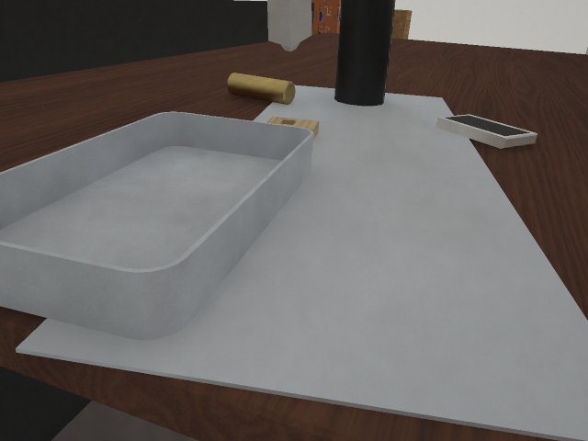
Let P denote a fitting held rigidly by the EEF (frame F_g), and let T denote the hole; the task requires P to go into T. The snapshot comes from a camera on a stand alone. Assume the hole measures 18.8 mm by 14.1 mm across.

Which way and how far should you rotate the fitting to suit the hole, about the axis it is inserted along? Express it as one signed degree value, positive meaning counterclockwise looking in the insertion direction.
+24.7°
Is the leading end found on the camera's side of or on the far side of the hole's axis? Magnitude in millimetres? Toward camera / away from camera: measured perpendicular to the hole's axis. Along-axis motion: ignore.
Hard to tell from this view: somewhere between 14 mm to the camera's side and 4 mm to the far side. A closer look or another angle would help.
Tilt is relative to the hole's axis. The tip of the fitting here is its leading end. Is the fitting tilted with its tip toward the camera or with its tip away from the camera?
It's tilted 18.7° with its tip away from the camera.
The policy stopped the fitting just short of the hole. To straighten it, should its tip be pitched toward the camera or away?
Its tip should be pitched toward the camera.
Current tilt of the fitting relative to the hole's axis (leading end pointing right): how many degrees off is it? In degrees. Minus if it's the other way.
3.8
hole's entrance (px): (288, 122)
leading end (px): (290, 48)
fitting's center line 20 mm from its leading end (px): (290, 27)
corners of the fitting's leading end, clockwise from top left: (283, 49), (290, 45), (297, 47), (290, 51)
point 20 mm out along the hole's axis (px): (289, 102)
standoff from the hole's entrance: 70 mm
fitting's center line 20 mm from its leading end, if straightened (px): (291, 26)
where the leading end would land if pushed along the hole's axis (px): (286, 122)
